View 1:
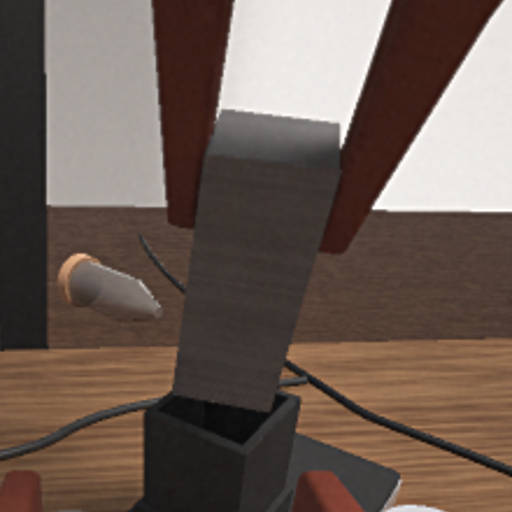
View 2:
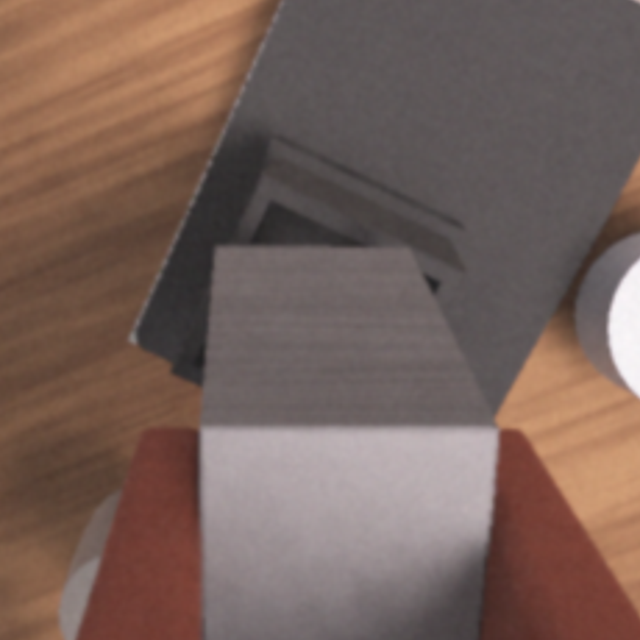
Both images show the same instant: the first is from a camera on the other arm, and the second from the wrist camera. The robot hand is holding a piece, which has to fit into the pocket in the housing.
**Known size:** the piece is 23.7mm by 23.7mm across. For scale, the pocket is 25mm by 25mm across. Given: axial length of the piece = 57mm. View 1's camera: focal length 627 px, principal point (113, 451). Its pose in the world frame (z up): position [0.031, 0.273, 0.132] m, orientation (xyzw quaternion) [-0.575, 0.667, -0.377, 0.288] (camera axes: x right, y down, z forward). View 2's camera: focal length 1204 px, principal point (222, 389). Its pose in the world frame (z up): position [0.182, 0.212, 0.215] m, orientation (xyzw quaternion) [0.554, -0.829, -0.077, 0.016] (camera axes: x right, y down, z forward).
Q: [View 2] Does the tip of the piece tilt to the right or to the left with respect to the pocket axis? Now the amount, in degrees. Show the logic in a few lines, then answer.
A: Tip at (309, 337)
50 mm back along its center line: (338, 520)
If it were straight, that would be at (284, 461)
The difference has a component of 54.2 px to the right
At about 11.44 px/mm, that's 54.2 / 11.44 = 4.7 mm
Its tail end leans asin(4.7 / 50) = 5° that way, so its tip points to the left
So: 5° left
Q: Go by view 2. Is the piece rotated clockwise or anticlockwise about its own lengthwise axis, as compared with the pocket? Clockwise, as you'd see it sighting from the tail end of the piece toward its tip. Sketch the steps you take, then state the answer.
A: Across its tip, its midline runs from (216, 337) to (403, 337)
Matched to the pocket, that would run from (224, 299) to (392, 374)
So it's rolled about 25° anticlockwise
So: anticlockwise
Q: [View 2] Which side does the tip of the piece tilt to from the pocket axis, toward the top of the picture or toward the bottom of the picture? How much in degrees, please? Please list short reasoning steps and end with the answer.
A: Tip at (309, 337)
50 mm back along its center line: (338, 520)
If it were straight, that would be at (284, 461)
The difference has a component of 59.1 px toward the bottom of the picture
At about 10.78 px/mm, that's 59.1 / 10.78 = 5.5 mm
Its tail end leans asin(5.5 / 50) = 6° that way, so its tip points toward the top of the picture
So: 6° up
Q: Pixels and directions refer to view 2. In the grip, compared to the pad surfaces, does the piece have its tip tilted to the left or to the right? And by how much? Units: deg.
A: 1° right
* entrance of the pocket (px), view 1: (223, 403)
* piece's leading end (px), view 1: (225, 373)
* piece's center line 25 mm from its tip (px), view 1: (244, 287)
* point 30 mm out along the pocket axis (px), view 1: (234, 297)
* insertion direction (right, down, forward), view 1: [0.03, 0.78, 0.63]
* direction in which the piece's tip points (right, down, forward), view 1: [-0.04, 0.69, 0.73]
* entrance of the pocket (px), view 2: (314, 324)
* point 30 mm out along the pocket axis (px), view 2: (303, 380)
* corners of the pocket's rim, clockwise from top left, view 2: (270, 199), (441, 282), (356, 444), (192, 365)
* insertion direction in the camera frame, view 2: [0.11, -0.26, 0.96]
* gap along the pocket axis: 9.0 mm
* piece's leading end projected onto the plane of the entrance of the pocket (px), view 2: (312, 322)
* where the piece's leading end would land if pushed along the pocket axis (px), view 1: (222, 403)
